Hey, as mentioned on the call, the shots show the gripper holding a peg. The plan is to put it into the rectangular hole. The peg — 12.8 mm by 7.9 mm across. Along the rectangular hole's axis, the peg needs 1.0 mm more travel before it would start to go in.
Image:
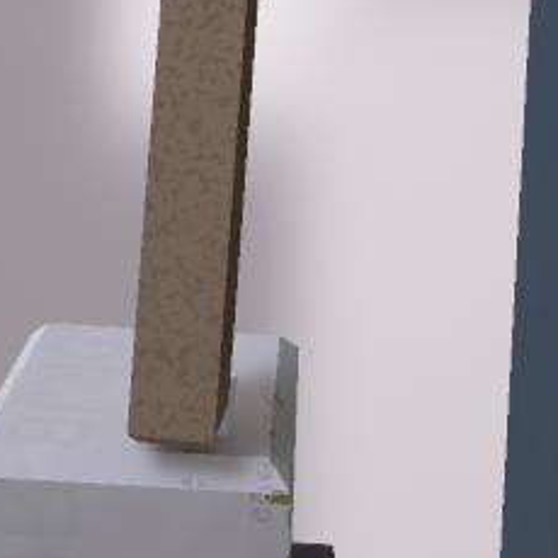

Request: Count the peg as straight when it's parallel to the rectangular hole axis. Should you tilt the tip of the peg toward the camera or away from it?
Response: away

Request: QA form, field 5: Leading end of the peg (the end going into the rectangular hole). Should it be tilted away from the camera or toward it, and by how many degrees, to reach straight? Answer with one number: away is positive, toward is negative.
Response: 8.0°

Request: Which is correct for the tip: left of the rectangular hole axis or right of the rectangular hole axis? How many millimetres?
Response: left, 1.0 mm

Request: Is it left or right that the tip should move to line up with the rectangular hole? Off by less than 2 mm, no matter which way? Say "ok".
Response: ok

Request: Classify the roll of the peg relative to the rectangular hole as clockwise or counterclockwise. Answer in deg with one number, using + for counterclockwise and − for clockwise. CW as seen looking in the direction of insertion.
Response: -2.3

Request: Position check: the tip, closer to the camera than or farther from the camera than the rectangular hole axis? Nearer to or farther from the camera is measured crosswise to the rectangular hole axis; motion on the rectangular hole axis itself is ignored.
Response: closer

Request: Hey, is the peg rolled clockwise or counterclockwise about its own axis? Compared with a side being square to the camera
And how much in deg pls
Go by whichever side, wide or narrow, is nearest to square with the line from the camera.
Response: clockwise, 6.9°

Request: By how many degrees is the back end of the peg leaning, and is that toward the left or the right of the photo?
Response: 2.7°, toward the right.

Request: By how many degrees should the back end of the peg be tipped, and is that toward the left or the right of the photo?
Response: 2.7°, toward the left.

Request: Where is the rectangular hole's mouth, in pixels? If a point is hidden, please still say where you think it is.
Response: (190, 402)

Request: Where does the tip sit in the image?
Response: (179, 426)

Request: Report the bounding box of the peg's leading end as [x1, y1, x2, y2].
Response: [137, 406, 218, 449]

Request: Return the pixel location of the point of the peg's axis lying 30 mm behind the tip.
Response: (203, 110)

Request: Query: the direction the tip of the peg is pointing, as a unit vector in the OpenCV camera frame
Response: [-0.07, 1.00, -0.05]

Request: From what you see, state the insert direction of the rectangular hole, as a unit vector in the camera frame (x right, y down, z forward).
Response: [-0.03, 1.00, 0.09]

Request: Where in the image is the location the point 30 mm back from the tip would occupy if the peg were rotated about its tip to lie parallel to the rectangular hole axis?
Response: (188, 116)

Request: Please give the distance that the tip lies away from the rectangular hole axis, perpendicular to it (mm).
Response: 7.4 mm
